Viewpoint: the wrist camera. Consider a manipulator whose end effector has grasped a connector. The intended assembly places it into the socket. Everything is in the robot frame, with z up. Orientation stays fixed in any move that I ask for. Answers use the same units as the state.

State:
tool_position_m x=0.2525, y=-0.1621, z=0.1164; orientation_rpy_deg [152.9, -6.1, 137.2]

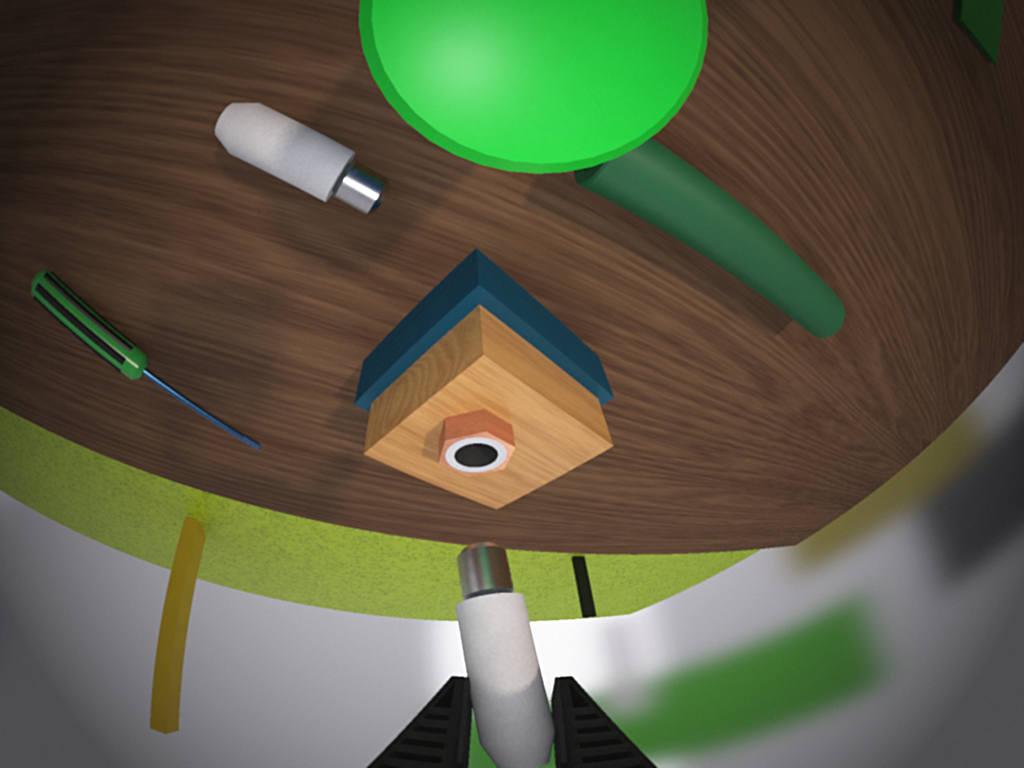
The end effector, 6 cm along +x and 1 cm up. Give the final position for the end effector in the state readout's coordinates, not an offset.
x=0.3125, y=-0.1621, z=0.1264
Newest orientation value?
[152.9, -6.1, 137.2]
